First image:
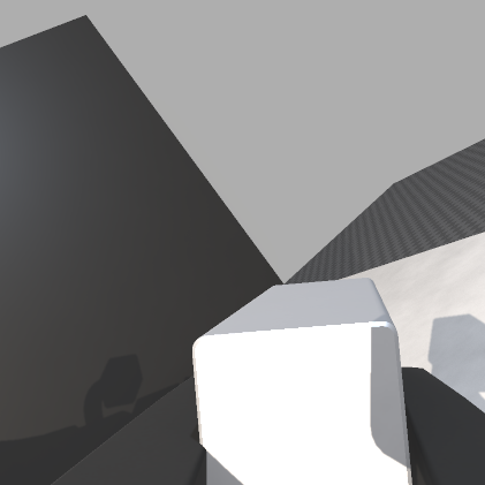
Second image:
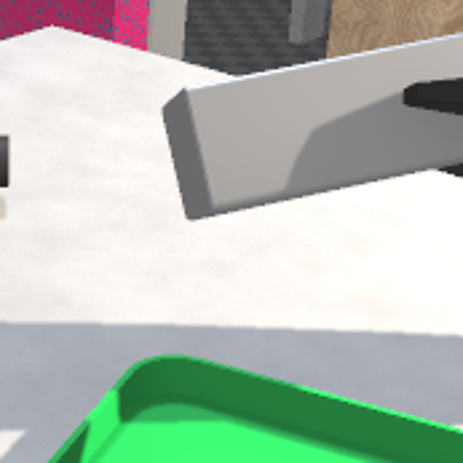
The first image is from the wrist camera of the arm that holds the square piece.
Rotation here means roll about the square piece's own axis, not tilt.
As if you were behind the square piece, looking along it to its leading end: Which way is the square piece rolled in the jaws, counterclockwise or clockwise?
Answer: Counterclockwise
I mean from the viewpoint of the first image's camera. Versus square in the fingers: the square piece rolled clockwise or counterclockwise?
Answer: Counterclockwise
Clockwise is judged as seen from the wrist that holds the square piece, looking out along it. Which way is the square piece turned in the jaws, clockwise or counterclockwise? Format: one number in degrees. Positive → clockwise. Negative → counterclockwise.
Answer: -5
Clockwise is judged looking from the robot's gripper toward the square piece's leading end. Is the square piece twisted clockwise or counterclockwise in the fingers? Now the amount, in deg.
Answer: Counterclockwise, 5 deg
